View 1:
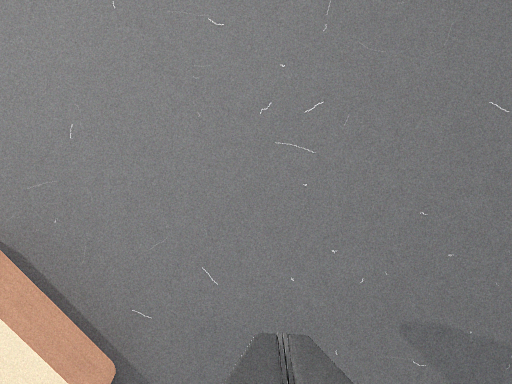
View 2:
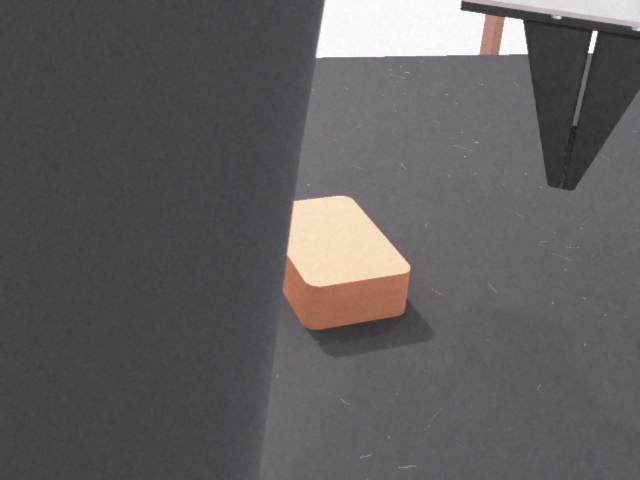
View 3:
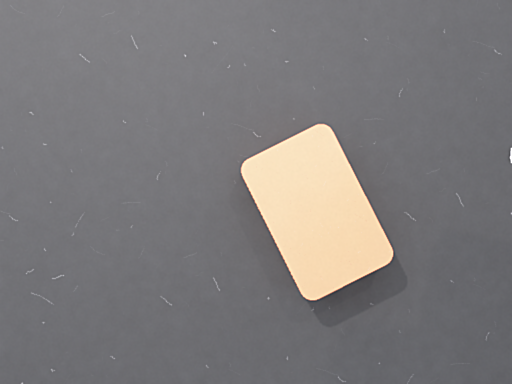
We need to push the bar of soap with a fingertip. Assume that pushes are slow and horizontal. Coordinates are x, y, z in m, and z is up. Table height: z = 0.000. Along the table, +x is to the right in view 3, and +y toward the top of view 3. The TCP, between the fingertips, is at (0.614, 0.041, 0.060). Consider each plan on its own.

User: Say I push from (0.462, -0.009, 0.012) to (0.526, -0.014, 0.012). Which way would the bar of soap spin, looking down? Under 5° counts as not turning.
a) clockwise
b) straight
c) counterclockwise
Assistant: c

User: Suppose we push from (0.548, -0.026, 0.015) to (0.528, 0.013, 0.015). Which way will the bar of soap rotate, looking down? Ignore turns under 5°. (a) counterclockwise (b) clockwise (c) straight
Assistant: a

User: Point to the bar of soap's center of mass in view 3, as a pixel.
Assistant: (314, 211)

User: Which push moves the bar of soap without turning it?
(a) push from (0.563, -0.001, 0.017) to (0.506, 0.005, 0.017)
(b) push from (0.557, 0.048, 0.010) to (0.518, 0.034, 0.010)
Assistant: (b)

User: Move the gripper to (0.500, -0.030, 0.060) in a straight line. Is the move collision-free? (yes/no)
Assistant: yes

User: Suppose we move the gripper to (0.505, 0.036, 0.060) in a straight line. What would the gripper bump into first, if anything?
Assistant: Nothing

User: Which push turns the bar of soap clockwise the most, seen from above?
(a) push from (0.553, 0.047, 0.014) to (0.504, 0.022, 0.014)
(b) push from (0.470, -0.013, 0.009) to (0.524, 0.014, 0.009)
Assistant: (a)

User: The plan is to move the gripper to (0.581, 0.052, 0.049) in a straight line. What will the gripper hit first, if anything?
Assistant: Nothing

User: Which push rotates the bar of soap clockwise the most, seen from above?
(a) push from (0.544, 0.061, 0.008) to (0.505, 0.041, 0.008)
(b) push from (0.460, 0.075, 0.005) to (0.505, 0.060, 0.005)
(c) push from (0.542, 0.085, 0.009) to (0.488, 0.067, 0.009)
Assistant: (b)
